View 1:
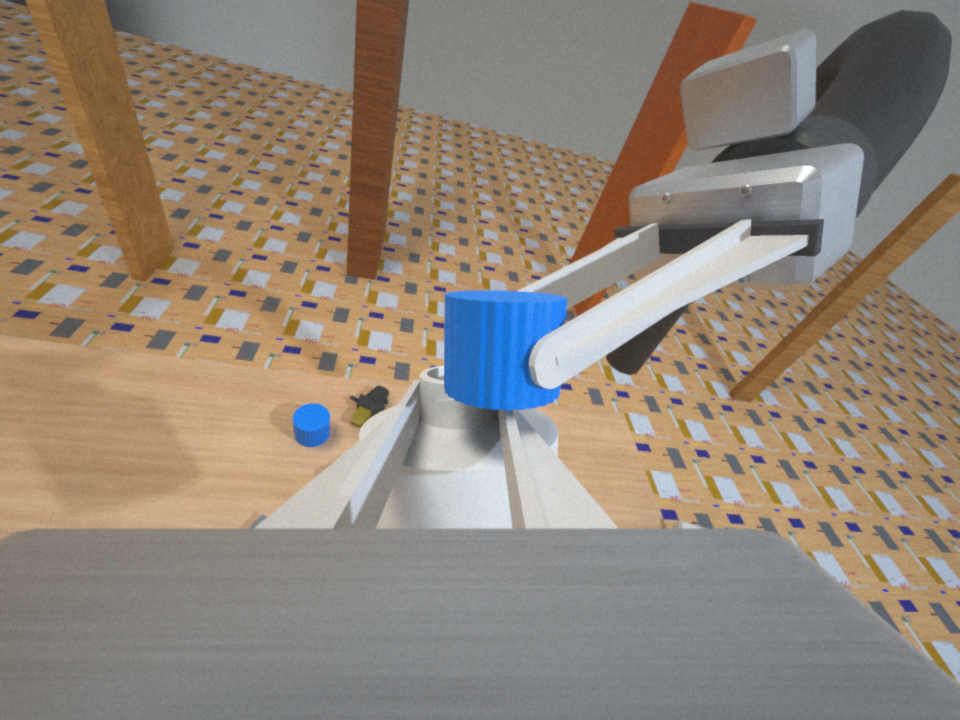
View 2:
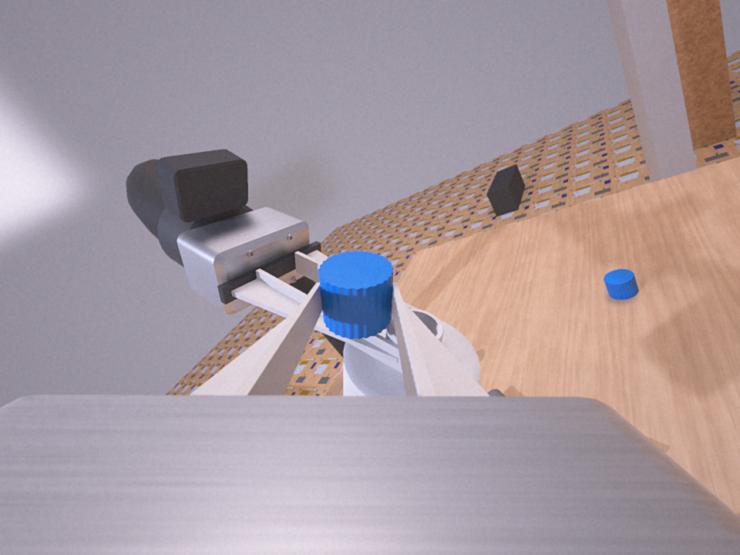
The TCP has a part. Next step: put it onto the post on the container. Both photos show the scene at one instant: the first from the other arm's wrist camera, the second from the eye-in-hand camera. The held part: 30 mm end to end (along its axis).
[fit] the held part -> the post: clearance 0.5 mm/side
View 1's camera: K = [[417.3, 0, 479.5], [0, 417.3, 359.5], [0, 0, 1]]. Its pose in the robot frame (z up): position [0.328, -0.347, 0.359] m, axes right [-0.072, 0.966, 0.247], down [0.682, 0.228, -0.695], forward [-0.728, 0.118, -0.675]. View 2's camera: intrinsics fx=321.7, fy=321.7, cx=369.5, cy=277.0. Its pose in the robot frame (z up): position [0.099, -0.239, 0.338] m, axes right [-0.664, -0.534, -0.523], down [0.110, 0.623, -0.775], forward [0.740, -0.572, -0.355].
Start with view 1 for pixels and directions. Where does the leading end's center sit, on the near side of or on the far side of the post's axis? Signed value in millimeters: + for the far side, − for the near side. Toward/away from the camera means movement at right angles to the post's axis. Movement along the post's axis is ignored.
-28.0
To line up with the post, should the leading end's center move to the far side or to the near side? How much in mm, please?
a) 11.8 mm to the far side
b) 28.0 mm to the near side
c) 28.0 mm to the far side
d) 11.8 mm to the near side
c
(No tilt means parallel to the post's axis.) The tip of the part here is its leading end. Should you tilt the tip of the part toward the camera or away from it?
toward
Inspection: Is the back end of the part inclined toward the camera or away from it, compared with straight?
The back end is inclined 2° toward the camera.
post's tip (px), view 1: (459, 372)
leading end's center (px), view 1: (501, 389)
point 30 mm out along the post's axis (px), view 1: (458, 295)
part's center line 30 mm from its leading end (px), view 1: (505, 295)
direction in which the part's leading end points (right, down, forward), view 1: [-0.03, 0.97, 0.25]
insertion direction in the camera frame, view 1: [0.00, 0.98, 0.21]
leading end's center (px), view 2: (357, 315)
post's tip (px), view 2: (415, 325)
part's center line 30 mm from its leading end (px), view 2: (356, 268)
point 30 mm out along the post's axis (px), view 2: (422, 278)
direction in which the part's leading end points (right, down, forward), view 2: [0.00, 0.85, 0.53]
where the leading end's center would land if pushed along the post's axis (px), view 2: (357, 317)
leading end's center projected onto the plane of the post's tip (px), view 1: (501, 393)
